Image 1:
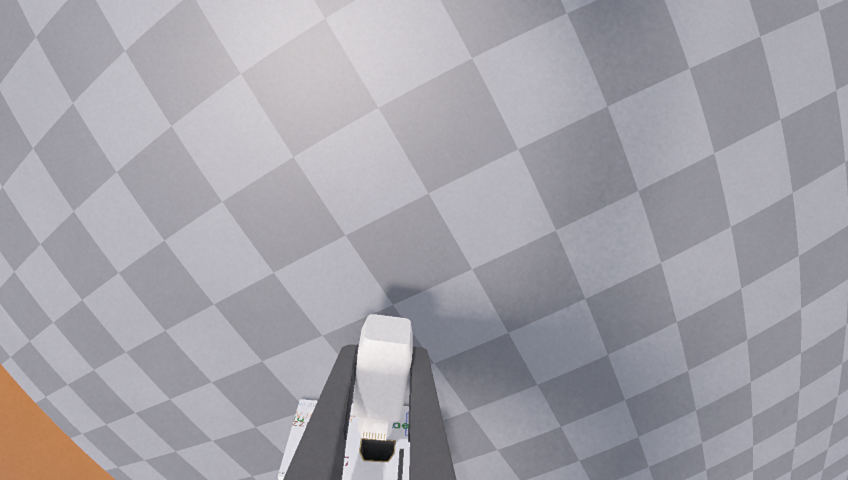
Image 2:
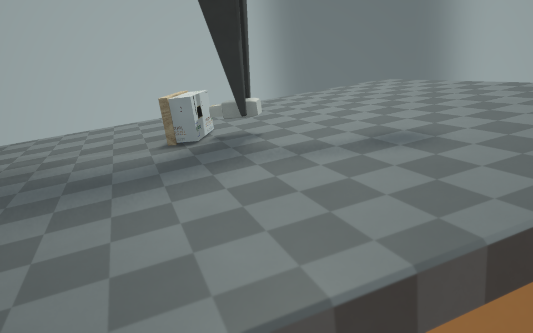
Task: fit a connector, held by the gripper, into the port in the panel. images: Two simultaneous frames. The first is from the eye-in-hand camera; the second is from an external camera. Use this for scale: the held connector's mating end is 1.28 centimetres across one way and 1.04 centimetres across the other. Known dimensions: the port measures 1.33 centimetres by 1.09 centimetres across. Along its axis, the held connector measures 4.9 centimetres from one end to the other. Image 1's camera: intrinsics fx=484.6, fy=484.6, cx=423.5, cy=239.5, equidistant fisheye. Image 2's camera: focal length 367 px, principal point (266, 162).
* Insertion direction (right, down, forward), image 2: [-0.98, 0.08, 0.17]
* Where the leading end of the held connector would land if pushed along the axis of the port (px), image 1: (375, 449)
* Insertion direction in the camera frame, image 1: [-0.03, 0.89, 0.45]
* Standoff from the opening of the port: 12.7 mm
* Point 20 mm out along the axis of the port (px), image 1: (375, 417)
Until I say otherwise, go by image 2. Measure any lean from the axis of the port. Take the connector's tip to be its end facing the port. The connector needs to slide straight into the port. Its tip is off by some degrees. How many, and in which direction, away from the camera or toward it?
7 degrees, away from the camera.
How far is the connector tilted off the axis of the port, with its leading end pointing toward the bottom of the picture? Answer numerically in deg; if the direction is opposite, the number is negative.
-1
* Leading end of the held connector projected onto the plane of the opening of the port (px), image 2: (199, 112)
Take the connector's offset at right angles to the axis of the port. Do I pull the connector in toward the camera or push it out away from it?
Pull it in toward the camera, 0.6 mm.
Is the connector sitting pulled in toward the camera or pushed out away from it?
Pushed out away from the camera, 0.6 mm.
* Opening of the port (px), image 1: (377, 450)
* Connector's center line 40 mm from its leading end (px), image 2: (249, 107)
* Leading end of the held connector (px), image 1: (374, 429)
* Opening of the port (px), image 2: (199, 111)
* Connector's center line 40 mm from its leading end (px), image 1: (385, 351)
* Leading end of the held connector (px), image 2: (211, 110)
